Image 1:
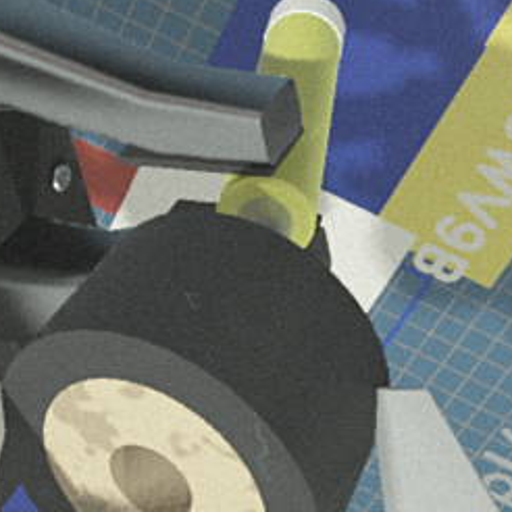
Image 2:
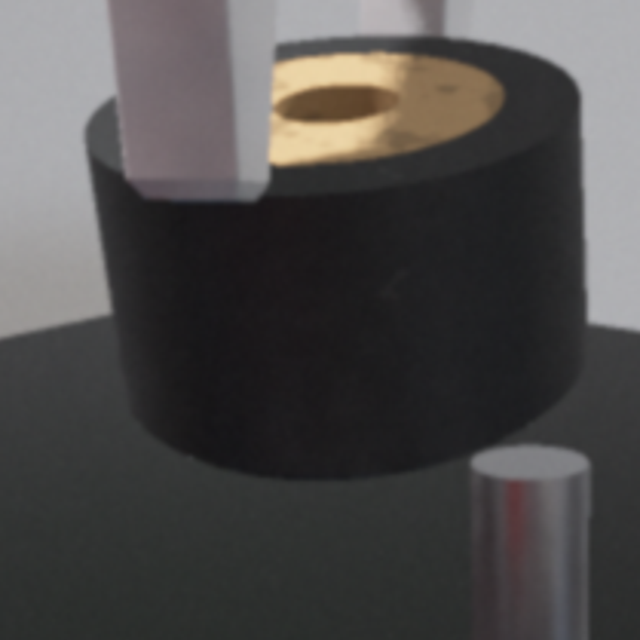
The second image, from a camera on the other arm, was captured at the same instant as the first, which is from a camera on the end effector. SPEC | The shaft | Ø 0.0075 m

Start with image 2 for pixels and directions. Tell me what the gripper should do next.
Swing the held wheel's tail end 3° to the right and 16° further from the camera, pivoting on its leading end. Shift the held wheel 10.9 mm to the right and 5.3 mm nearer to the camera. Then slide it straight on.
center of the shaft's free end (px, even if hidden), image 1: [227, 391]
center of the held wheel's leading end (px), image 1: [241, 341]
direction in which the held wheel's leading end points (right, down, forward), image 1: [0.42, -0.38, 0.83]
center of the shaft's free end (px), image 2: [529, 462]
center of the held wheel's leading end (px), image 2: [360, 360]
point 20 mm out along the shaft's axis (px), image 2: [529, 148]
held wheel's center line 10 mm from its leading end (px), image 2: [347, 222]
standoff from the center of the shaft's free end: 5.5 mm
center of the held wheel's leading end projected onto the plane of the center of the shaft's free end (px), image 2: [361, 442]
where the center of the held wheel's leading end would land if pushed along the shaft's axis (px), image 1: [249, 303]

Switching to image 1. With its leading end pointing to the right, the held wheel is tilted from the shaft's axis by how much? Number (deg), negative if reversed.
16

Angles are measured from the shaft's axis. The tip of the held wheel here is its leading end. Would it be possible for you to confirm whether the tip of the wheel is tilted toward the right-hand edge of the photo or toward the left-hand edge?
It is tilted toward the right-hand edge.
